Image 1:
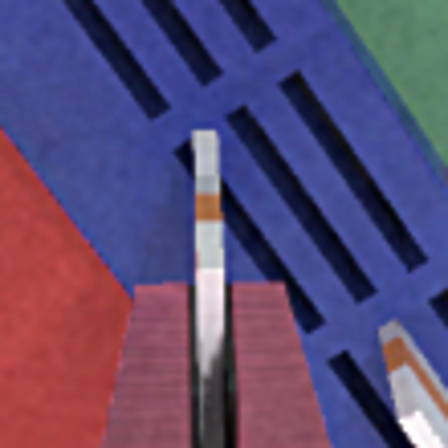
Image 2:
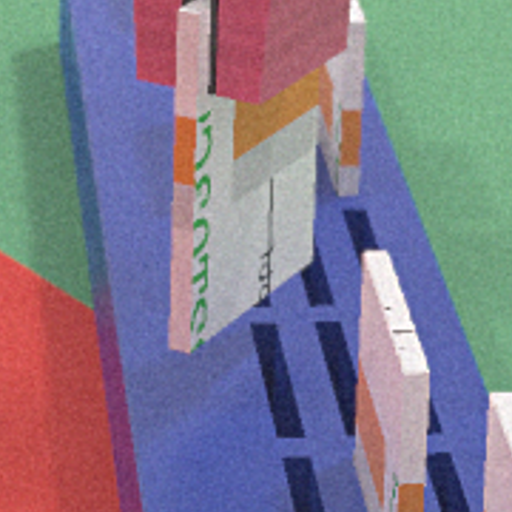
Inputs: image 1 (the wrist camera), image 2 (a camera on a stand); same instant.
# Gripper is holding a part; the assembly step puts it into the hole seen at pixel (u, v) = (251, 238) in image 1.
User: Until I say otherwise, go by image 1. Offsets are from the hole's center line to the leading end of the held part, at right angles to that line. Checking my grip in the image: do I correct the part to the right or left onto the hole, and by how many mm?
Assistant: Right, 4.4 mm
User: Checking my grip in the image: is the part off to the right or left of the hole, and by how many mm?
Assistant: Left, 4.4 mm
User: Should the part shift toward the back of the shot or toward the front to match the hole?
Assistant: Toward the back
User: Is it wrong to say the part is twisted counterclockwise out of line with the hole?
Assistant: Yes
